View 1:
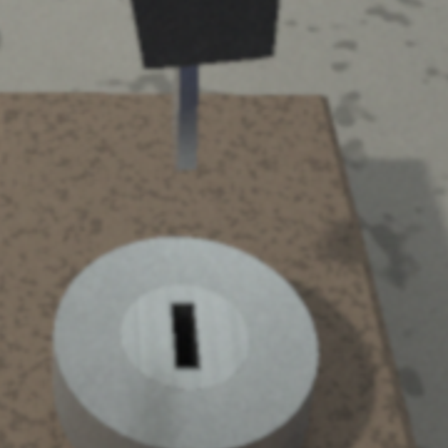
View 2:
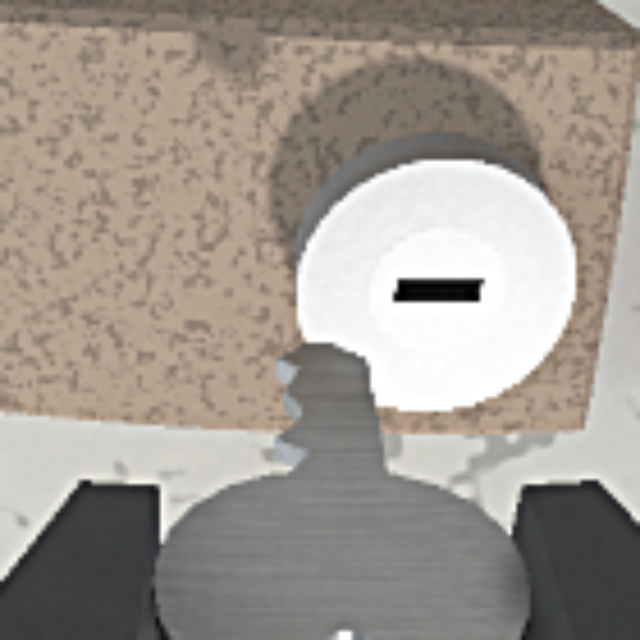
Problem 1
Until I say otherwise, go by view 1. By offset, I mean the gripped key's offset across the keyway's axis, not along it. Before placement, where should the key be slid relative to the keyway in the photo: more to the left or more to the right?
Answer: It should be slid more to the right.
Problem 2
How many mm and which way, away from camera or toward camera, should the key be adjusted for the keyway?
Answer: 13 mm toward the camera.
